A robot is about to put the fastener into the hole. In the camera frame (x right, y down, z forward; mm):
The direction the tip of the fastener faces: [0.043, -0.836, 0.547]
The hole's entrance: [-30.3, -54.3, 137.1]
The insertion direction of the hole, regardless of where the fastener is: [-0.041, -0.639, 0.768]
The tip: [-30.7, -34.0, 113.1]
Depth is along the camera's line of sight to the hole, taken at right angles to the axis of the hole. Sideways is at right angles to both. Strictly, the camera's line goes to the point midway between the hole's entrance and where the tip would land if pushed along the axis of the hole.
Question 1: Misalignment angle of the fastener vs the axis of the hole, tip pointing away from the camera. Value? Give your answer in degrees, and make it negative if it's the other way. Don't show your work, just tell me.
-17
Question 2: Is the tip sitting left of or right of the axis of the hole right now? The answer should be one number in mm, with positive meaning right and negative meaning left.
-1.3
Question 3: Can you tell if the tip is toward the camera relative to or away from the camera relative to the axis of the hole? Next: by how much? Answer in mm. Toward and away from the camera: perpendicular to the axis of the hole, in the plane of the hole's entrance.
away, 1.1 mm
